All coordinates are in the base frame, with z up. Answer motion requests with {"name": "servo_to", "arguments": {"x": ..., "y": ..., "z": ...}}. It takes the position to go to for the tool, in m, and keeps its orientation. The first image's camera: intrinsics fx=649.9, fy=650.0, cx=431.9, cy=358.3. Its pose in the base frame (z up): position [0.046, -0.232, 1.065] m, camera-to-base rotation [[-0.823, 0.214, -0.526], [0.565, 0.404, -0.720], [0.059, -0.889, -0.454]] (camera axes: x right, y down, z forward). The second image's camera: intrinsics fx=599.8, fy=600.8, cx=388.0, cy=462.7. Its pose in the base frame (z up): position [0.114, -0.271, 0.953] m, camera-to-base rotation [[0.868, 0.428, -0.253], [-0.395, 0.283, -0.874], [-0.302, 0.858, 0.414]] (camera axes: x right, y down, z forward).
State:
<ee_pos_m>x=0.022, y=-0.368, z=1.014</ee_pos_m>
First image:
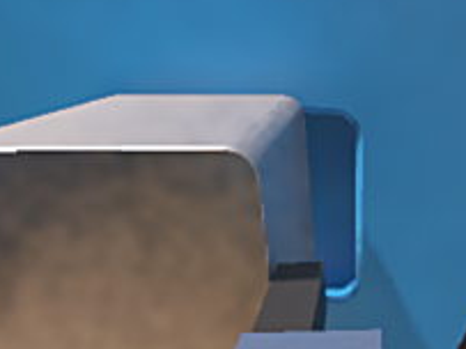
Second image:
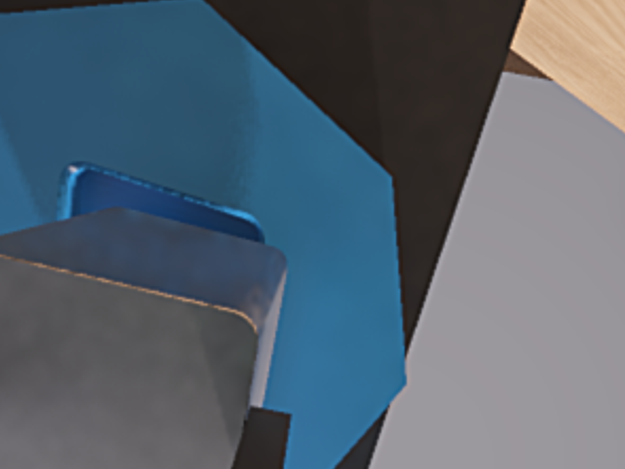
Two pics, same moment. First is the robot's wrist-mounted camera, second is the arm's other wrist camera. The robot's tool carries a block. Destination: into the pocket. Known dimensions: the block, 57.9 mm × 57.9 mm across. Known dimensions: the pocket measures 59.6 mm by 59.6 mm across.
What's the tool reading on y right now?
-0.368 m
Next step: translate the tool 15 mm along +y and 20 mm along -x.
{"name": "servo_to", "arguments": {"x": 0.002, "y": -0.353, "z": 1.014}}
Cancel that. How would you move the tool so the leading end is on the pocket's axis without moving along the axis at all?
{"name": "servo_to", "arguments": {"x": 0.011, "y": -0.362, "z": 1.009}}
